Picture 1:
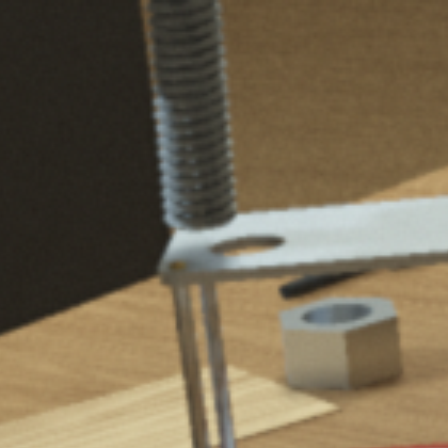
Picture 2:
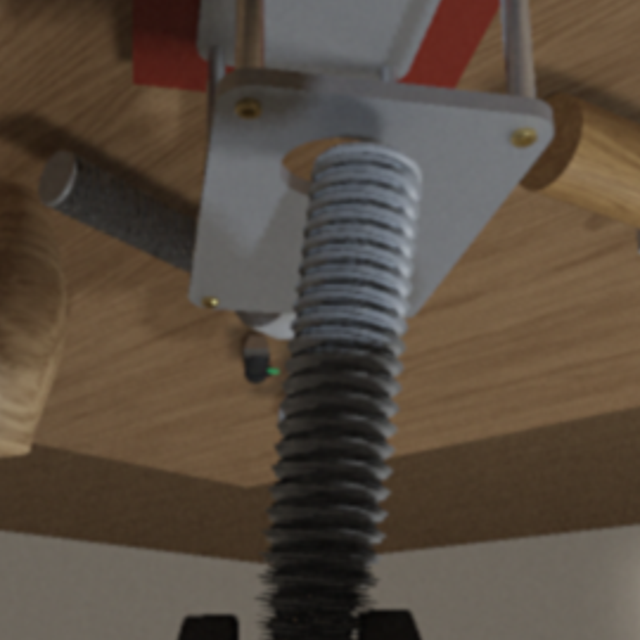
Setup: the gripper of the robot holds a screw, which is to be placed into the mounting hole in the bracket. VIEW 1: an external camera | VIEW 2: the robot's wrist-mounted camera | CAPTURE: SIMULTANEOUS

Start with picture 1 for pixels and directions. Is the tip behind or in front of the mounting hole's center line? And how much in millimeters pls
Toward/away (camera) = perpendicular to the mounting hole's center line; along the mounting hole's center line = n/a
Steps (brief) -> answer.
Picture 1: tip at (201, 219), mounting hole at (247, 245)
Picture 2: tip at (367, 170), mounting hole at (333, 170)
Let g be the gap along the axis, d the offset away from picture 1's camera, and s the offset to the right in picture 1
s ≈ -11.5 mm
In picture 1 it looks 8.1 mm out along the axis: 0.97 g + 0.23 d = 8.1
In picture 2 it looks 6.0 mm across the axis (right is positive): 1.0 d - 0.09 s = 6.0
Solving: g = 7.2 mm, d = 5.0 mm
Answer: Behind, 5.0 mm
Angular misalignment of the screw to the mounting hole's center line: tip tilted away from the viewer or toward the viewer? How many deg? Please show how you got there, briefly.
If it were straight, the screw would be seen about 77° from end-on
It's seen about 70° from end-on
Its rear end leans 77 - 70 = 7° toward the viewer, so its tip points away from the viewer
Answer: Away, 7°
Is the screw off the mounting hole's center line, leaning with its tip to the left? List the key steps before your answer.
Tip at (201, 219)
50 mm back along its center line: (185, 34)
If it were straight, that would be at (177, 30)
The difference has a component of 8.1 px to the right
At about 3.84 px/mm, that's 8.1 / 3.84 = 2.1 mm
Its rear end leans asin(2.1 / 50) = 2° that way, so its tip points to the left
Answer: Yes
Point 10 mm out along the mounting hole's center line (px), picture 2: (333, 217)
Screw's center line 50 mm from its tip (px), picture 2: (334, 446)
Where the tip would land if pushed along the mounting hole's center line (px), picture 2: (366, 134)
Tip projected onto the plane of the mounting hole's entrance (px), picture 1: (204, 245)
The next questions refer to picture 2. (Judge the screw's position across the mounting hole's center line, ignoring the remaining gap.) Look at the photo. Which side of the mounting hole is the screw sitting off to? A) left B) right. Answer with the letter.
B
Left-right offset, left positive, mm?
-6.2 mm
